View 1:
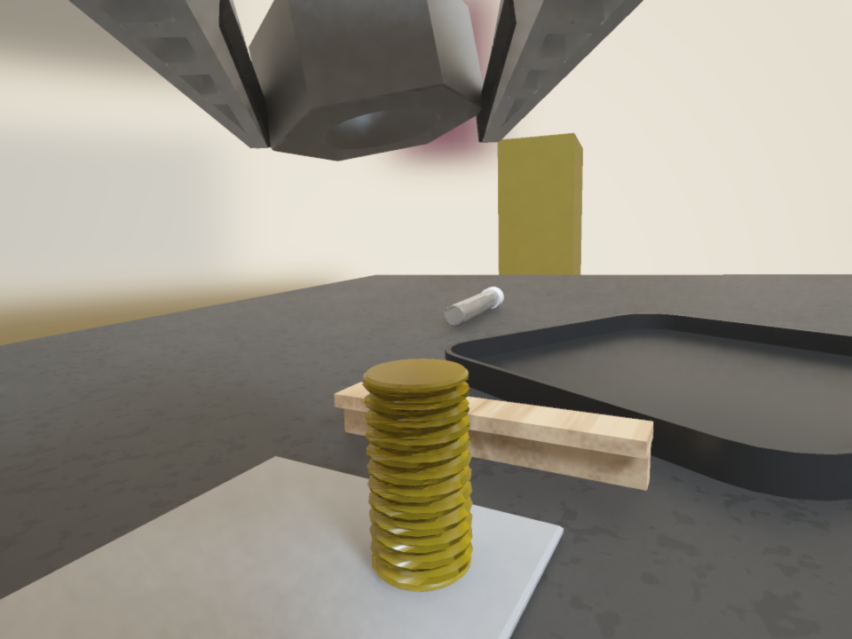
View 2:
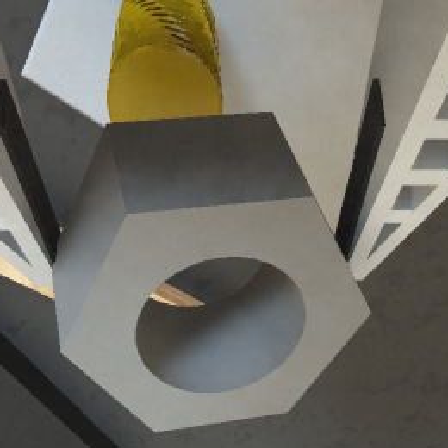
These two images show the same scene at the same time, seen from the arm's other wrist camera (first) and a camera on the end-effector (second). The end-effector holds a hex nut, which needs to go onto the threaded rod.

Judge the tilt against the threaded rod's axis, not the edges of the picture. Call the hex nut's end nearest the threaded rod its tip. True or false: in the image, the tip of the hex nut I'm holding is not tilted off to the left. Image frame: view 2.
False
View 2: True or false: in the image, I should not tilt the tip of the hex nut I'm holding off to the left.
True
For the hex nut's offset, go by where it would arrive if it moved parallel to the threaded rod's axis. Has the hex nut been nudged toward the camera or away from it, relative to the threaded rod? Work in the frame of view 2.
Toward it
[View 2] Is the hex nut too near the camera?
Yes
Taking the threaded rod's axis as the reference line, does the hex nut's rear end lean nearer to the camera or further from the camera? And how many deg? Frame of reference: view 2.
further, 4°
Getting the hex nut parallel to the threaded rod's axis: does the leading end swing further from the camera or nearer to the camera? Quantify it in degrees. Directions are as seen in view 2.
further, 4°
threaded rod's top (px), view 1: (415, 370)
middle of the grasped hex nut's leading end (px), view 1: (380, 130)
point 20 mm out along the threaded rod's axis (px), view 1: (412, 261)
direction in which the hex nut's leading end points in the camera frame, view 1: [0.20, 0.98, 0.09]
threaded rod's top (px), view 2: (165, 110)
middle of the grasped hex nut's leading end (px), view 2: (195, 243)
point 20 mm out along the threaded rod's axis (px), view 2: (163, 167)
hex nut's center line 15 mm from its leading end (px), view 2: (219, 320)
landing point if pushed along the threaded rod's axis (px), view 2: (191, 106)
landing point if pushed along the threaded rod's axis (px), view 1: (391, 372)
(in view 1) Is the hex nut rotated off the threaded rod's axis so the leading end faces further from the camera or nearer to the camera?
nearer
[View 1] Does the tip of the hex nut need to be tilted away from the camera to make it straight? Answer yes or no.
yes
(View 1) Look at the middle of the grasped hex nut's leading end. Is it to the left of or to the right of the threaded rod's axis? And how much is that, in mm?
left, 4.5 mm
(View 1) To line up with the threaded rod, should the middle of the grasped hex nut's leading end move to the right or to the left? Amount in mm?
right, 4.5 mm
